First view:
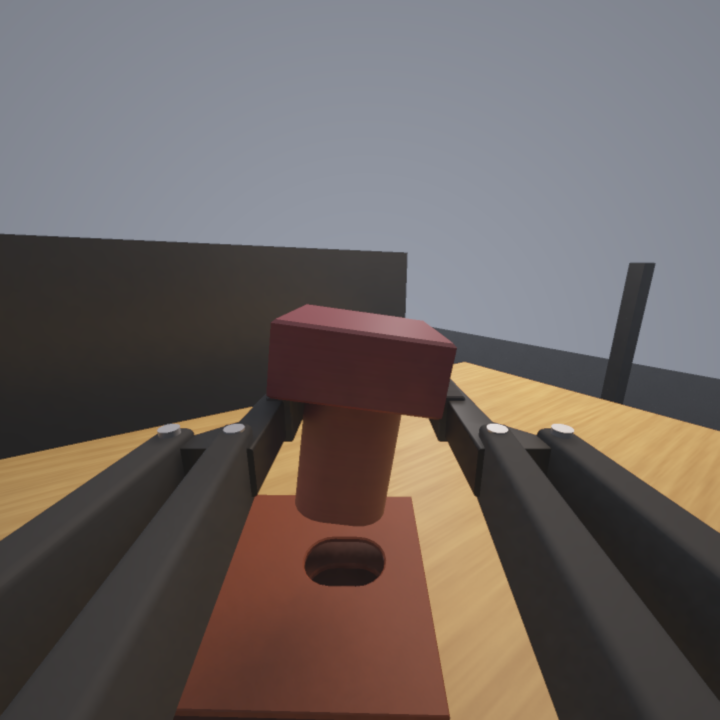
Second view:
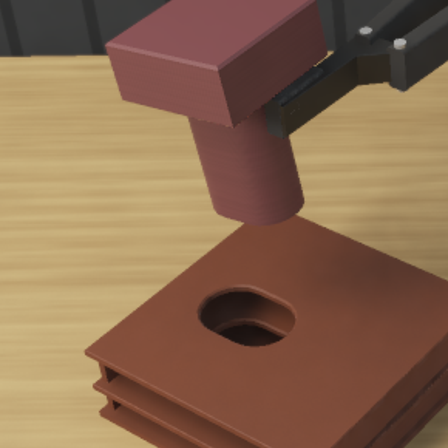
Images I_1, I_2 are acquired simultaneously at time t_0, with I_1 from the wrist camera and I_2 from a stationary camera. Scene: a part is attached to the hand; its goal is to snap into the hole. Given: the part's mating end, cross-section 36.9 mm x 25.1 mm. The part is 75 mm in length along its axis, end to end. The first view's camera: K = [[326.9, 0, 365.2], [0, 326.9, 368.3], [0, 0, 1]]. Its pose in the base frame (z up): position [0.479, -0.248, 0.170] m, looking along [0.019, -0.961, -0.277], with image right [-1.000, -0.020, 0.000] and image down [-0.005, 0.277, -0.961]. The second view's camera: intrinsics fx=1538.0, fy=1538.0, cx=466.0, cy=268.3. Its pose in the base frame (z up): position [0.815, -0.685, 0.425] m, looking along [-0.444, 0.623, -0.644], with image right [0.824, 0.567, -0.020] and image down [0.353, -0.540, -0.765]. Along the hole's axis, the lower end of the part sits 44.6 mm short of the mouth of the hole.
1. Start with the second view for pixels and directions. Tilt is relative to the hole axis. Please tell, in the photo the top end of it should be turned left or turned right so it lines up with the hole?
right
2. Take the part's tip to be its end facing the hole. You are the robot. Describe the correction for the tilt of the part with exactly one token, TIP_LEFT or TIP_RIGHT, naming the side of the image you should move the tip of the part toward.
TIP_LEFT
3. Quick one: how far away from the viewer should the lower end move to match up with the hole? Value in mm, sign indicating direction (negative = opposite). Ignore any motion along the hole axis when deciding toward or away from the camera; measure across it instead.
-10.2
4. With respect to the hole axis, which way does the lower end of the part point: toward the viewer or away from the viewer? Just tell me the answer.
Toward
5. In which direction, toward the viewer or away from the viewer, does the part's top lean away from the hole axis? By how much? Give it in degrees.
Away, 5°
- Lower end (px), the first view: (340, 502)
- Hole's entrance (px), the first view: (344, 559)
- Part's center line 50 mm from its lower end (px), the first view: (356, 388)
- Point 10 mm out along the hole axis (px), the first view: (344, 542)
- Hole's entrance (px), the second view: (247, 314)
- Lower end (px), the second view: (258, 202)
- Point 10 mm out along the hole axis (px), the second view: (244, 295)
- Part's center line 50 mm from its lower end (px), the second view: (227, 84)
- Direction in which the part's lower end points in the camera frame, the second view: [0.14, 0.80, 0.58]
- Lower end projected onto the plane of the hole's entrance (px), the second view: (271, 293)
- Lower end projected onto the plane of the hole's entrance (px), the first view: (342, 586)
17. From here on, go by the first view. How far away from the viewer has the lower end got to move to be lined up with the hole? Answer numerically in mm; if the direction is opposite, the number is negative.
14.3
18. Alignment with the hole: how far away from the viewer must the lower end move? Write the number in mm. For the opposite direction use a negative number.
14.3
